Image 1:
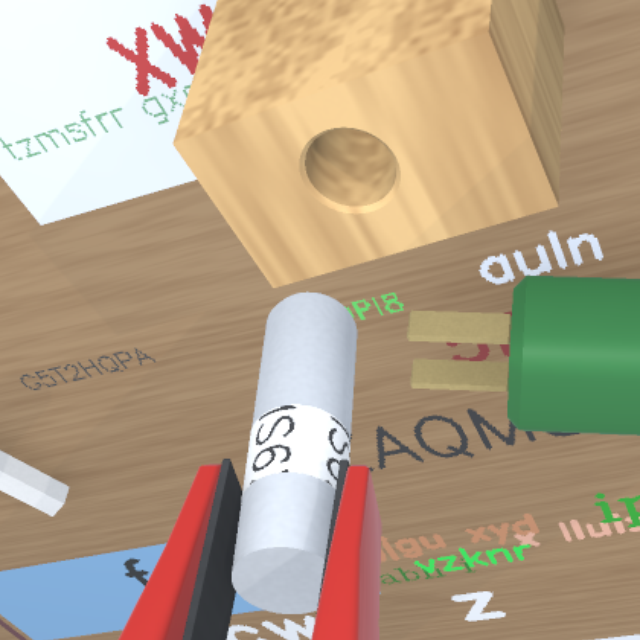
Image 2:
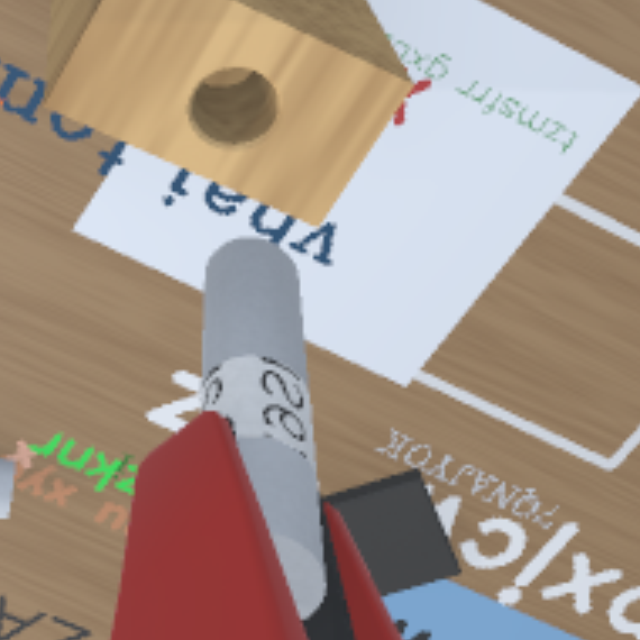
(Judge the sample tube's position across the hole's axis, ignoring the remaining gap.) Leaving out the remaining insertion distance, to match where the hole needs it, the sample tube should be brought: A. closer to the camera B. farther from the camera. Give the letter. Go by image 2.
A
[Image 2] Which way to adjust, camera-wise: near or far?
Near.
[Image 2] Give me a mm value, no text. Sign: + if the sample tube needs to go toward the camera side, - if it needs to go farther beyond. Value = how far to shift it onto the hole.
1.8
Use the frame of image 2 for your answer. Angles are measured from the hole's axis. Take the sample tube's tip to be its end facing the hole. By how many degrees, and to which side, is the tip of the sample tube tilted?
7° to the right
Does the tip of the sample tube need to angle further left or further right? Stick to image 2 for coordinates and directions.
Further left
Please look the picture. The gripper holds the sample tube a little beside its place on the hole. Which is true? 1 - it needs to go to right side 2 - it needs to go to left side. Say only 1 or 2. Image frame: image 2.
1
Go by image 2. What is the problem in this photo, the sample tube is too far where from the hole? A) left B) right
A
